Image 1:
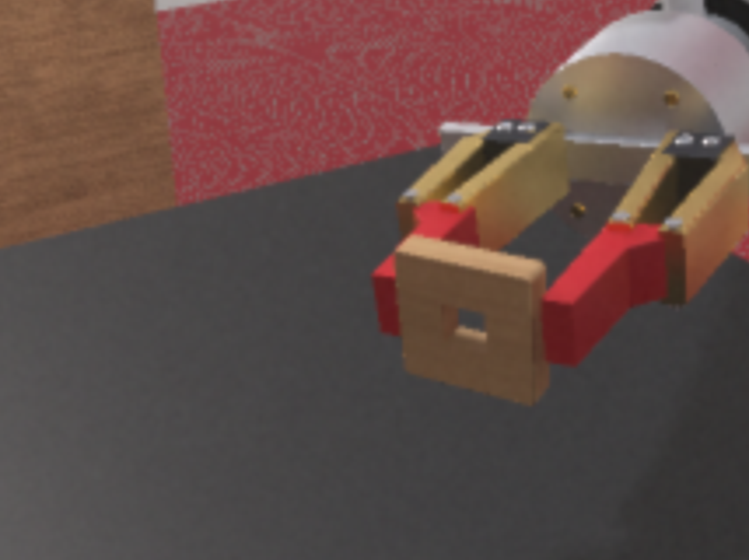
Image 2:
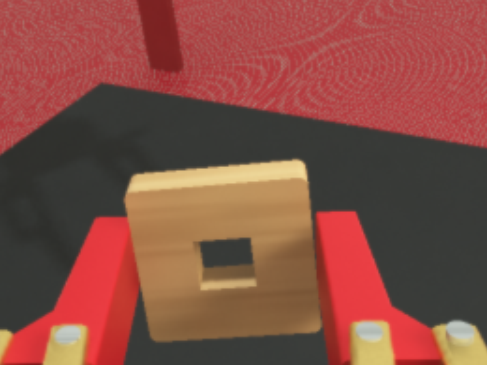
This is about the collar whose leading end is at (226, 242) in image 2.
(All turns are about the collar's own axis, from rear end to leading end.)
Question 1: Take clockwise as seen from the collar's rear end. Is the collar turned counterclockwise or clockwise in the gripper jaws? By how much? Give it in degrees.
Counterclockwise, 4°

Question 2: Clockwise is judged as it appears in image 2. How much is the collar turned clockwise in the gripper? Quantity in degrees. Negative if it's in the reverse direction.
-4

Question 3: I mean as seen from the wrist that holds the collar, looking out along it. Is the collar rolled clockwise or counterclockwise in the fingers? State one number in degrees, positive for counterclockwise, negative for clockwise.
4
